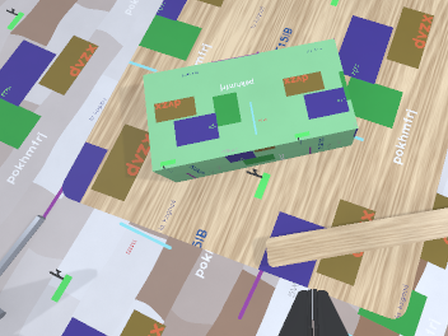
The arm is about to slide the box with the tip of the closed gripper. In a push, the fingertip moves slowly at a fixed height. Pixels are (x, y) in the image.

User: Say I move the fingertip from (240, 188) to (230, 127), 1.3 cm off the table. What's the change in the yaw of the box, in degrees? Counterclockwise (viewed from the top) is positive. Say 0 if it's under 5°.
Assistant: -19
